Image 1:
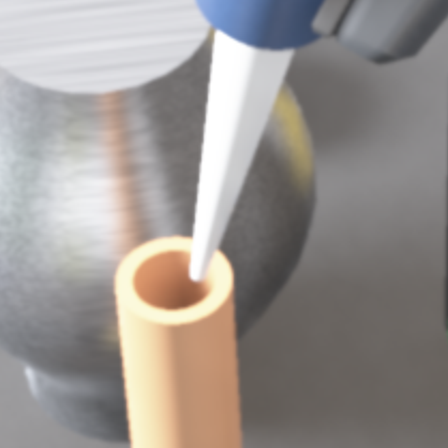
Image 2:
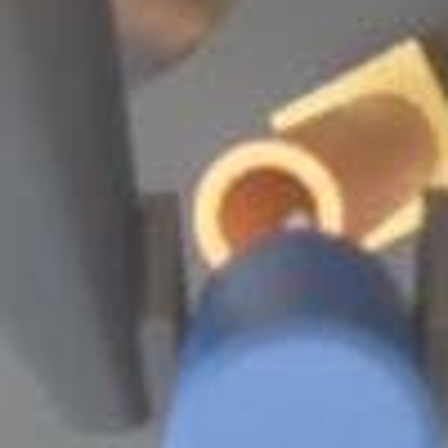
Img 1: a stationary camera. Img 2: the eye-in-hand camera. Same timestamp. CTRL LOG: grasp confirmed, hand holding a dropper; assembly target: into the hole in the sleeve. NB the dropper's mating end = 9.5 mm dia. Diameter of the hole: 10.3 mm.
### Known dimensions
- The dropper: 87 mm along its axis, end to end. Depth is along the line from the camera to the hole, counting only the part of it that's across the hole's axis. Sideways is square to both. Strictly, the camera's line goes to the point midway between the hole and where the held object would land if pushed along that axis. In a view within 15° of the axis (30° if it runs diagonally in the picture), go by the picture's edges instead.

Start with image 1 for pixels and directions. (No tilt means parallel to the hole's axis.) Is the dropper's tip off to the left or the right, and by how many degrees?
The left, 10.1°

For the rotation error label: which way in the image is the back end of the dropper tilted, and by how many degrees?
Right, 10.1°

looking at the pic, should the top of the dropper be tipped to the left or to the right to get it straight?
left

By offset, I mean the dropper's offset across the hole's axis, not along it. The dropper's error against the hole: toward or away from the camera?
Toward

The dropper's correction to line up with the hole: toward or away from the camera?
Away

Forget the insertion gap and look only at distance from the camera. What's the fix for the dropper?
Move it away from the camera.

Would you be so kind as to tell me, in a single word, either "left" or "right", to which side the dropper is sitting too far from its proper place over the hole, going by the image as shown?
right

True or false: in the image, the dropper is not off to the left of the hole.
True

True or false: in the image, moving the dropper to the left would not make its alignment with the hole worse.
True

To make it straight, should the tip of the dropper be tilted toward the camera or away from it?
The tip should be tilted 8.3° toward the camera.

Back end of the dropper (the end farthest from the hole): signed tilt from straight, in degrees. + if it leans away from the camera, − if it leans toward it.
-8.3°

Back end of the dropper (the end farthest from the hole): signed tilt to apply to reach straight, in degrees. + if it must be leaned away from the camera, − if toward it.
8.3°
